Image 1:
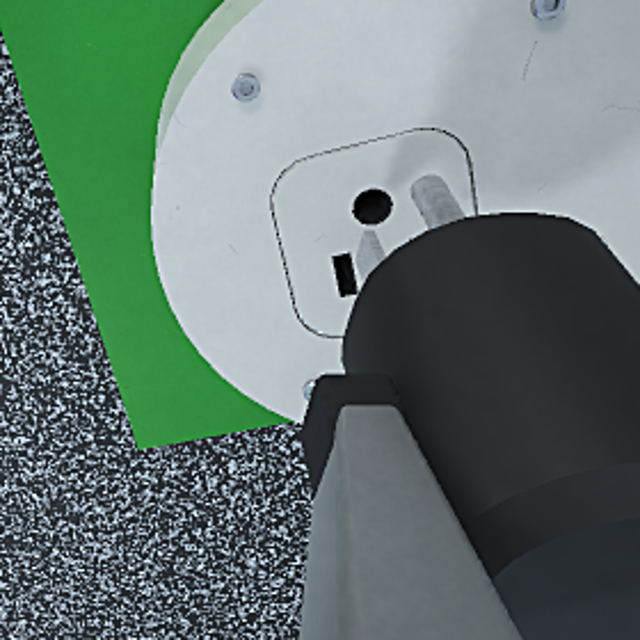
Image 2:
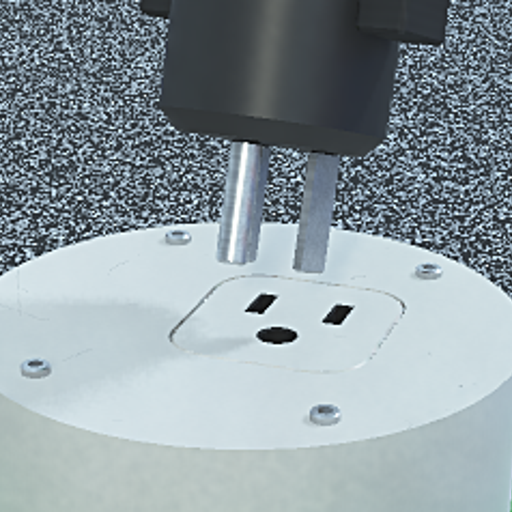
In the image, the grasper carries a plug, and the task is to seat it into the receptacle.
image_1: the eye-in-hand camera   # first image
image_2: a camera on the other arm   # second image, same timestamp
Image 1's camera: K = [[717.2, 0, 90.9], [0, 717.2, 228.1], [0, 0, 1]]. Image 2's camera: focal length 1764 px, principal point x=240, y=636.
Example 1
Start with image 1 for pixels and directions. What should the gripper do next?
Tilt the plug's tail end 5 degrees to the left and 19 degrees toward the top of the picture, pivoting on its tip. Twist it 17 degrees anticlockwise, as seen from its tail end. Shift the plug 1.2 mm to the left and 7.7 mm toward the bottom of the picture. Then push it straight in.
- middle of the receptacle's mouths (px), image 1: x=378, y=239
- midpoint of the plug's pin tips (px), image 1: x=414, y=218
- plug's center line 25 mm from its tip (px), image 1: x=482, y=346
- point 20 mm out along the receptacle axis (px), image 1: x=416, y=289
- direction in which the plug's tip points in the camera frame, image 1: [0.01, -0.64, 0.77]
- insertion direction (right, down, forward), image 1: [0.10, -0.34, 0.93]
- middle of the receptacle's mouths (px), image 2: x=289, y=321
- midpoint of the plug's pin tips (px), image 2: x=254, y=265
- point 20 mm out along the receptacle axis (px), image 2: x=291, y=196
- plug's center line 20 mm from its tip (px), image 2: x=272, y=127
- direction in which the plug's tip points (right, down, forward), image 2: [-0.13, 0.96, 0.25]
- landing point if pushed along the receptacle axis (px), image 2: x=253, y=335
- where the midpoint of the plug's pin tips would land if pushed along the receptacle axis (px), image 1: x=392, y=195
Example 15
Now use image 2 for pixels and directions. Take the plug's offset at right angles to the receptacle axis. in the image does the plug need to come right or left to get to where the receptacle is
right
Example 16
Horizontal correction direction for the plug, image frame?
right
